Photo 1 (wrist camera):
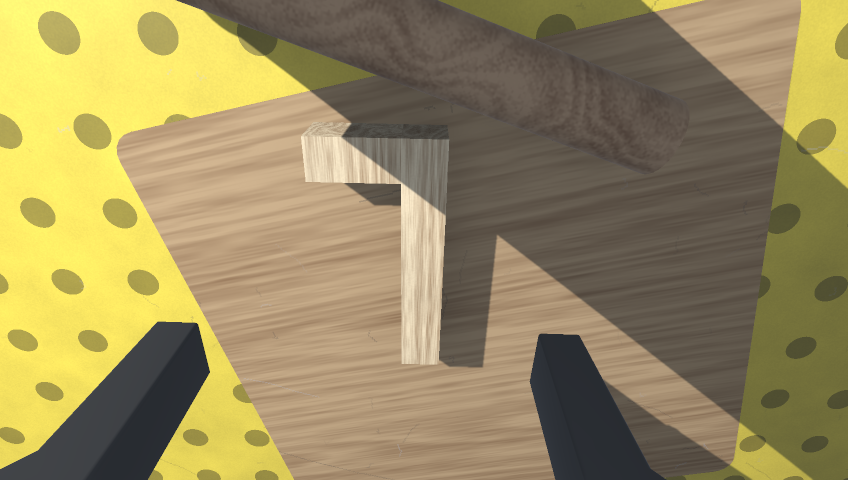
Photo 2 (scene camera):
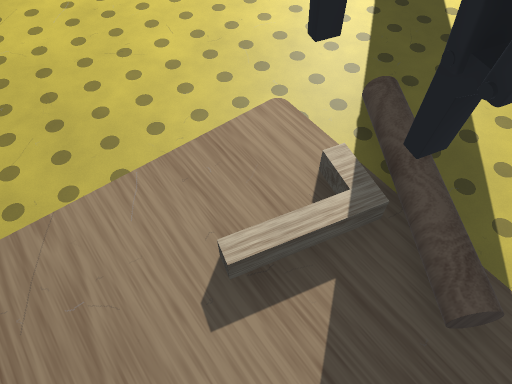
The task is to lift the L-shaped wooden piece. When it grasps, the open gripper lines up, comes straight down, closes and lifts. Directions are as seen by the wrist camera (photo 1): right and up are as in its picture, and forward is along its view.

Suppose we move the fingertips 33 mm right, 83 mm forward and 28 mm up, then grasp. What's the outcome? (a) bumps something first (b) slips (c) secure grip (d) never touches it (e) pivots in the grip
c
